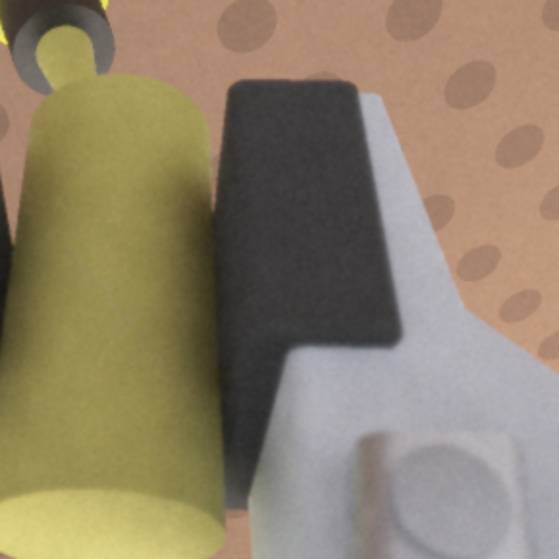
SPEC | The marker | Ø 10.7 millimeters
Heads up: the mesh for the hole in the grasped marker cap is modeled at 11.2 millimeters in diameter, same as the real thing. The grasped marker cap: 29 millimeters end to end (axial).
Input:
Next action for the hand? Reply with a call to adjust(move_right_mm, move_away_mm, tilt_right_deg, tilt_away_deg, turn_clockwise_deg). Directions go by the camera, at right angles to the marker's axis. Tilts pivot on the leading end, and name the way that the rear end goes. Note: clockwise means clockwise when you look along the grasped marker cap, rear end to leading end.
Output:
adjust(-1.9, 1.9, 17, -11, 0)
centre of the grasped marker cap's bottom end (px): [119, 136]
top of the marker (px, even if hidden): [80, 97]
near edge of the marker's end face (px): [74, 82]
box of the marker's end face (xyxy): [61, 81, 98, 114]
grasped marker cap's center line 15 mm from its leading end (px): [111, 308]
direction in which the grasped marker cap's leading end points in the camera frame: [0.04, -0.77, 0.63]
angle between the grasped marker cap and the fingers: 0°
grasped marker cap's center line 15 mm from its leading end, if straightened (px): [169, 265]
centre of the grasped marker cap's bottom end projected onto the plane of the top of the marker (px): [94, 72]
